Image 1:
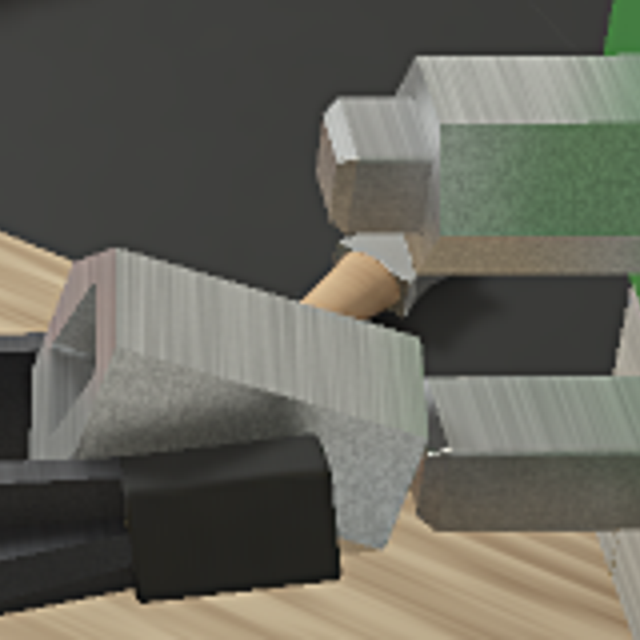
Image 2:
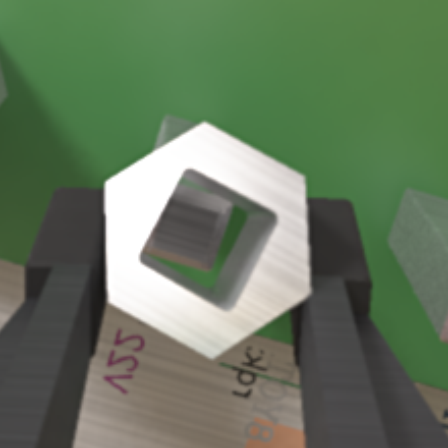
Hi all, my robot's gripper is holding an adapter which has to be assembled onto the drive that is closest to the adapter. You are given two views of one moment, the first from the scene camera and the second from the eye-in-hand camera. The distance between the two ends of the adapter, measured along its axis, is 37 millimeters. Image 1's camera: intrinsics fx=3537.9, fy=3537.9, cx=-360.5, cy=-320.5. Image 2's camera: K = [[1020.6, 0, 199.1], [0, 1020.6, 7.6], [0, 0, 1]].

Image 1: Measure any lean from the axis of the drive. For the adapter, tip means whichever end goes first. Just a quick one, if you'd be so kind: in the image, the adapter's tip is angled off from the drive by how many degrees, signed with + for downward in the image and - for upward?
+15.5°
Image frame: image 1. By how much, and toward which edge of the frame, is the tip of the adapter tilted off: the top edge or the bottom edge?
15.5° toward the bottom edge
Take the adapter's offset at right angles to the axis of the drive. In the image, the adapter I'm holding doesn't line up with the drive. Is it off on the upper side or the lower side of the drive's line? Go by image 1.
upper
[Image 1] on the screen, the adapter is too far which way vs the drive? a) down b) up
b
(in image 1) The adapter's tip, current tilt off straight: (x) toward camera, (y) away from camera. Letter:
y
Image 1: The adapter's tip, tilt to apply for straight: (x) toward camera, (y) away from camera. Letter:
x
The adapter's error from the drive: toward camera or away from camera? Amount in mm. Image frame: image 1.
Toward camera, 1.8 mm.
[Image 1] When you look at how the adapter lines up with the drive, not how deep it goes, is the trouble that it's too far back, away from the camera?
No
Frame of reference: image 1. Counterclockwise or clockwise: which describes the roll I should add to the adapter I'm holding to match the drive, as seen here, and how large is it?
Counterclockwise, 11.3°.
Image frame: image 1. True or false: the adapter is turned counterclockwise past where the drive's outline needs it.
False
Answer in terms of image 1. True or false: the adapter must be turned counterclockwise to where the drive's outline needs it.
True
